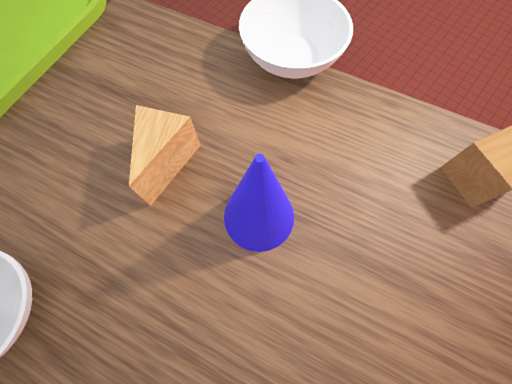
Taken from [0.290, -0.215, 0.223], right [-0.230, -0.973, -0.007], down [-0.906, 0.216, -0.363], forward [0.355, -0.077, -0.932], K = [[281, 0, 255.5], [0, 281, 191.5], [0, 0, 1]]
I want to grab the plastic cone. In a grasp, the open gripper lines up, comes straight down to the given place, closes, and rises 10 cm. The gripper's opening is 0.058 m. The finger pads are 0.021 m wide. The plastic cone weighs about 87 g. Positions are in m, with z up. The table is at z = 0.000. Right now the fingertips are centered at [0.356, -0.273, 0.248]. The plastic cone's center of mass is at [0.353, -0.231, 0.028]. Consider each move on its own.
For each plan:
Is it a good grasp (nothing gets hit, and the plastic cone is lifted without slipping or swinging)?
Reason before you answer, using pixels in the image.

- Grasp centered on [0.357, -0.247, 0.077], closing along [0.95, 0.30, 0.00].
Open fingertips: [258, 129] and [313, 207]
Their height above the table: 0.077 m
Way in: clear.
The fingers overlap it by 0.011 m from their tips.
They meet a corner or a slope.
That's too steep for friction to hold.
Answer: No

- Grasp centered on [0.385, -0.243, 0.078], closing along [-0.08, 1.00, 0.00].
Open fingertips: [221, 139] and [311, 114]
Their height above the table: 0.078 m
Way in: clear.
Between the pads: nothing. They close 0.012 m to the side of it.
Answer: No

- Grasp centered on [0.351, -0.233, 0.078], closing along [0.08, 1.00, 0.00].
Open fingertips: [213, 187] and [314, 173]
Their height above the table: 0.078 m
Way in: clear.
The fingers overlap it by 0.024 m from their tips.
Width at the pads: 0.016 m
Once gripped, the pads press on it about 15° from head-on.
Weight: about 87 g
Center of mass: [259, 205], 0.000 m horizontally from the middle of where it's gripped
The pads can hold that.
Answer: Yes

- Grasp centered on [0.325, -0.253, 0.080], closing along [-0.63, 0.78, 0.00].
Open fingertips: [280, 257] and [341, 174]
Their height above the table: 0.080 m
Way in: clear.
Between the pads: nothing. They close 0.017 m to the side of it.
Answer: No
